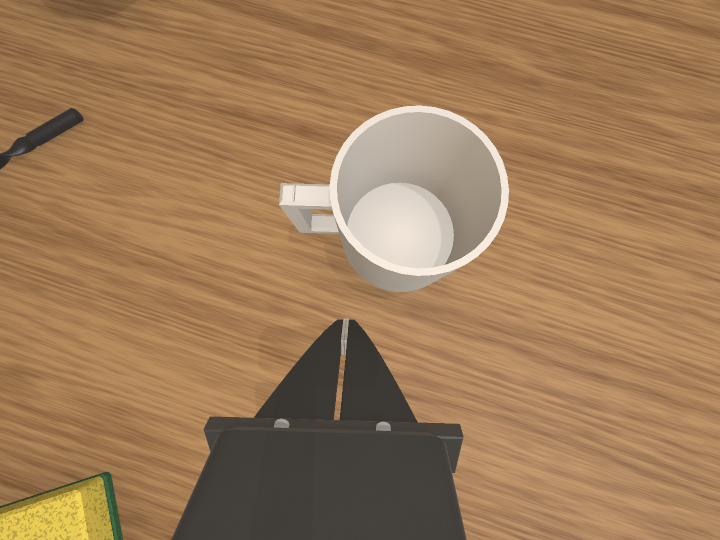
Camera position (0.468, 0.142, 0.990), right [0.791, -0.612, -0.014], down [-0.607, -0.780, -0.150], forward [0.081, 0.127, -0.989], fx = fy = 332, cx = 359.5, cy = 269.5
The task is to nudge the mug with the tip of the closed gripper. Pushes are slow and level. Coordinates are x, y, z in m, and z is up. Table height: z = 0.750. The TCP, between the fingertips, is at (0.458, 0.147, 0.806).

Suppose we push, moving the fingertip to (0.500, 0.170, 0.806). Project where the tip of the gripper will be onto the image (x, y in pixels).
(379, 246)

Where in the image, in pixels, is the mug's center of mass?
(396, 219)

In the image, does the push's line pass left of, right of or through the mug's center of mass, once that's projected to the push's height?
Through it

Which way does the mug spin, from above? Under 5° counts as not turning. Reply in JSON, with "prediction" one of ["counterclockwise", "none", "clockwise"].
{"prediction": "none"}
